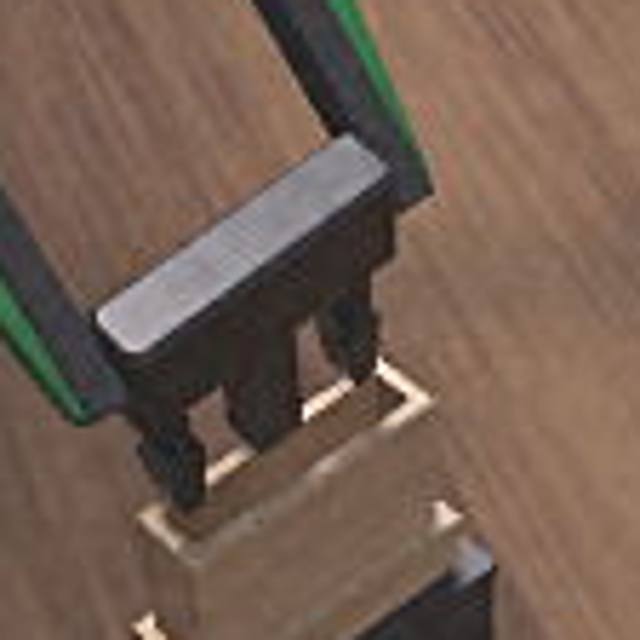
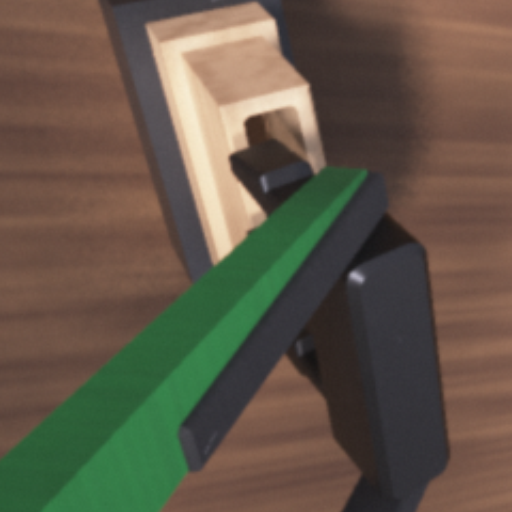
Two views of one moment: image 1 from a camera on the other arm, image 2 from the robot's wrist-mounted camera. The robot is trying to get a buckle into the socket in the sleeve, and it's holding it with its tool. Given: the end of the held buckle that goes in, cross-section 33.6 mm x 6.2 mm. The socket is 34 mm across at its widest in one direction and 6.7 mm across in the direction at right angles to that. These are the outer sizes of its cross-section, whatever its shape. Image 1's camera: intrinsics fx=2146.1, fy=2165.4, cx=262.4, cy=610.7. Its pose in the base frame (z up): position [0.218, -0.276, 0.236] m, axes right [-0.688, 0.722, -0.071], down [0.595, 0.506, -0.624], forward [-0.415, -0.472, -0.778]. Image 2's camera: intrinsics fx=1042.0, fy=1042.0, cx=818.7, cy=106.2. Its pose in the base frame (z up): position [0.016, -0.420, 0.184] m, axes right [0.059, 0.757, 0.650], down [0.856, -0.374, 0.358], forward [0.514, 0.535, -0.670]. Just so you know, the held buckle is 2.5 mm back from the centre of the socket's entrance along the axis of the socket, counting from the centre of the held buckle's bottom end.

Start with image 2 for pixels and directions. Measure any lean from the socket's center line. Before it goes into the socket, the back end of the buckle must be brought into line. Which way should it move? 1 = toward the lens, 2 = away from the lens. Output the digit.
1

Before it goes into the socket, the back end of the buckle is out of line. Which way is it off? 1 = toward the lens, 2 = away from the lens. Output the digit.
2

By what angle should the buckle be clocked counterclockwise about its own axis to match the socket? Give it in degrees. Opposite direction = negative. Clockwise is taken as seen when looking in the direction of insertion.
0

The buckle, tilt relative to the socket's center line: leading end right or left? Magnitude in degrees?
5 degrees left

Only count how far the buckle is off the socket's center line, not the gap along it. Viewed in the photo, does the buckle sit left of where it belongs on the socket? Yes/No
Yes

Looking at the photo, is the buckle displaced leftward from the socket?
Yes
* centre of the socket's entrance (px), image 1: x=288, y=456
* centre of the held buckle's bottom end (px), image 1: x=266, y=427
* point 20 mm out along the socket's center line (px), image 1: x=277, y=334
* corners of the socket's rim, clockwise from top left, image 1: x=159, y=515, x=376, y=371, x=412, y=400, x=195, y=547
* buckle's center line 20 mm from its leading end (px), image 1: x=253, y=326
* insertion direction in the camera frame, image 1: [0.07, 0.62, 0.78]
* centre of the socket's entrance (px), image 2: x=294, y=221
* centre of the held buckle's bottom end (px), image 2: x=273, y=239
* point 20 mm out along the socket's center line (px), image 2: x=345, y=290
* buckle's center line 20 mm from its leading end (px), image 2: x=345, y=317
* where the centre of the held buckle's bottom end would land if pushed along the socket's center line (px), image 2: x=267, y=231
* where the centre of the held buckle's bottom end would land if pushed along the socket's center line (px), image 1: x=267, y=441

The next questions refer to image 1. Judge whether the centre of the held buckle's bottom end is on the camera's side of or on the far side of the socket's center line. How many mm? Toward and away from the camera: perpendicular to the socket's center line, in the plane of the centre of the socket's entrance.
3 mm to the far side
